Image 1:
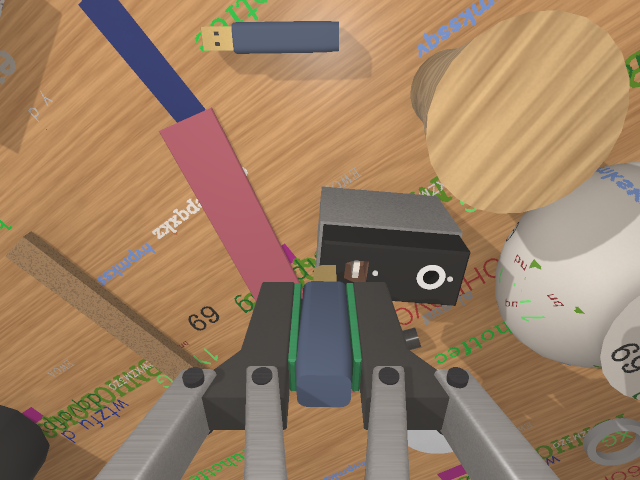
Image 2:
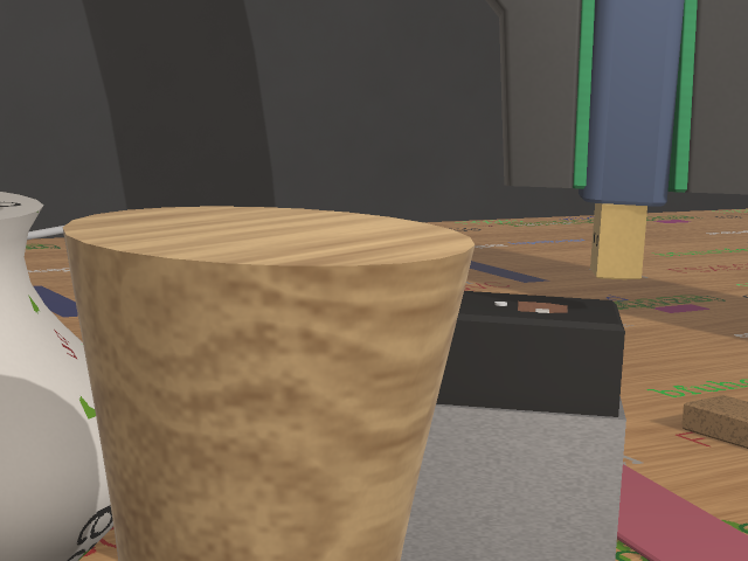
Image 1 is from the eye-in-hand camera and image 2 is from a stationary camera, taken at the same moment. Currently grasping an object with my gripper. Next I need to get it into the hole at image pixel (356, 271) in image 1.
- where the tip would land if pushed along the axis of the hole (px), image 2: (612, 313)
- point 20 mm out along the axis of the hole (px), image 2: (551, 185)

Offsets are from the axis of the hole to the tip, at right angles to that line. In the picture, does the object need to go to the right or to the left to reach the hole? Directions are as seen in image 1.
It needs to go to the right.

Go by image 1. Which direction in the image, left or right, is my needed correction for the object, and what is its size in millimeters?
Right, 11 mm

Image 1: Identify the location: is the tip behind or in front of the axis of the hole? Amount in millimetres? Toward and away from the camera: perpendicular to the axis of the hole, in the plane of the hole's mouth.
in front, 3 mm

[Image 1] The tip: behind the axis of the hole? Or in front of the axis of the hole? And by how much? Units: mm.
in front, 3 mm
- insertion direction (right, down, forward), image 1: [0.01, -0.44, 0.90]

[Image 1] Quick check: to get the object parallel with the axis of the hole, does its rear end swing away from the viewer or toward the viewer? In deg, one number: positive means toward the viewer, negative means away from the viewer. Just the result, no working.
0
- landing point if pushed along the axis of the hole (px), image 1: (324, 265)
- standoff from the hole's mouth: 6 mm
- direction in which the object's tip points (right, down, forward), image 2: [-0.05, 0.98, 0.17]
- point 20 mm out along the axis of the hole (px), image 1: (360, 304)
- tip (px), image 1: (324, 274)

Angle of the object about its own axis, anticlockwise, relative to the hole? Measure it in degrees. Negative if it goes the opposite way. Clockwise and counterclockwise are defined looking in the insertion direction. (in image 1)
5
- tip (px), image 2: (615, 275)
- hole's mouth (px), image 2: (542, 307)
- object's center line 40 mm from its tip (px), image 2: (636, 22)

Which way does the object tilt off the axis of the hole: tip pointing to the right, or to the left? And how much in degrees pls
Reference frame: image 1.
0 degrees
